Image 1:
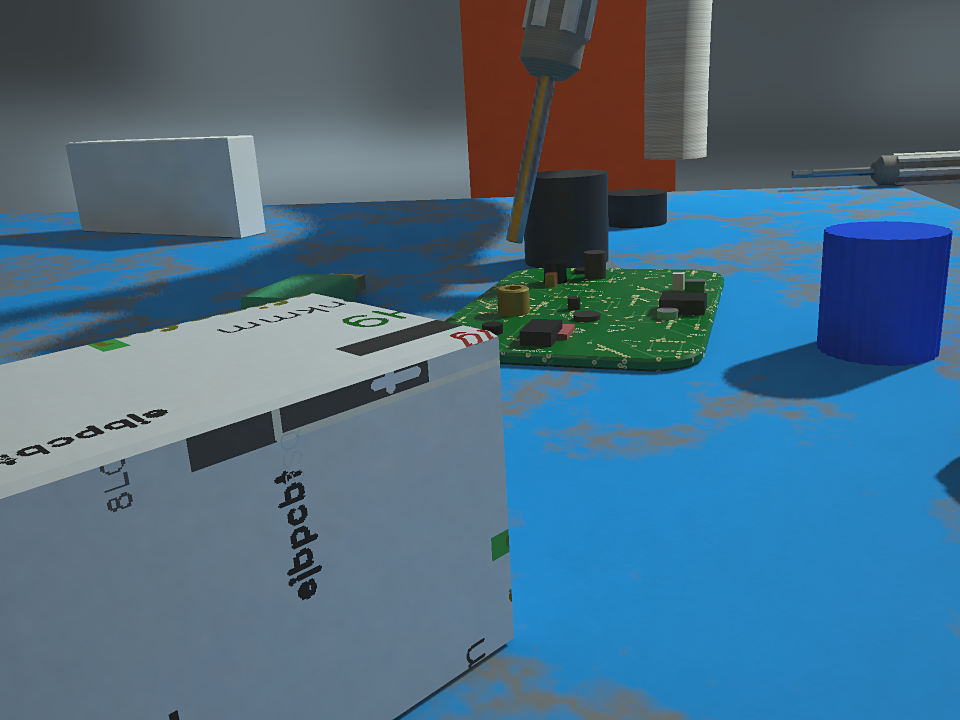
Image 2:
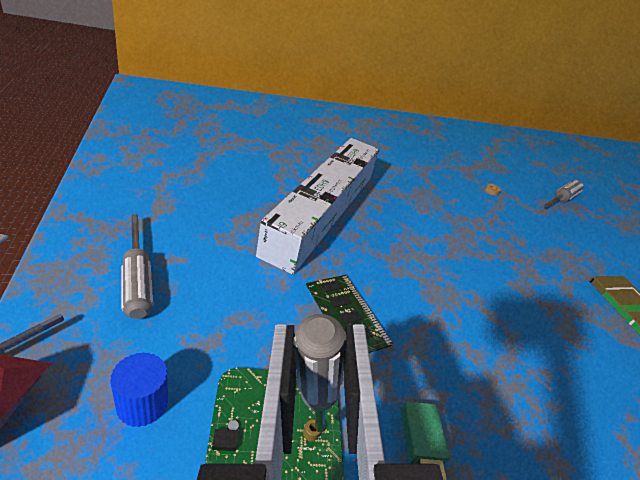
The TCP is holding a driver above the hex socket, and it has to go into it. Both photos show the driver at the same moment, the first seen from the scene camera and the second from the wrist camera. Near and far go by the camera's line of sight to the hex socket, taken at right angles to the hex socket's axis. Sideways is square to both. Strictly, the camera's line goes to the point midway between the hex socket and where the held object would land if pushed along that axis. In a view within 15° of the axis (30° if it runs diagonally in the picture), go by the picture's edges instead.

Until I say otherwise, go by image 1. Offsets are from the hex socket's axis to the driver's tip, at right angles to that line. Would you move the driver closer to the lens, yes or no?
Yes
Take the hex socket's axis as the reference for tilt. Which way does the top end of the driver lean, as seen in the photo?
Right
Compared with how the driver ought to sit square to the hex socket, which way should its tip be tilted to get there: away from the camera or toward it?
Away from the camera
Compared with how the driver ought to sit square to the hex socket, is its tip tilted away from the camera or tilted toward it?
Toward it
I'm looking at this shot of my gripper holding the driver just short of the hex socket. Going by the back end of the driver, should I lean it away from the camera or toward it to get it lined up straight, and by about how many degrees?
Toward the camera, 5°
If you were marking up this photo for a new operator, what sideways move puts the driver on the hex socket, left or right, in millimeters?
Left, 0.8 mm
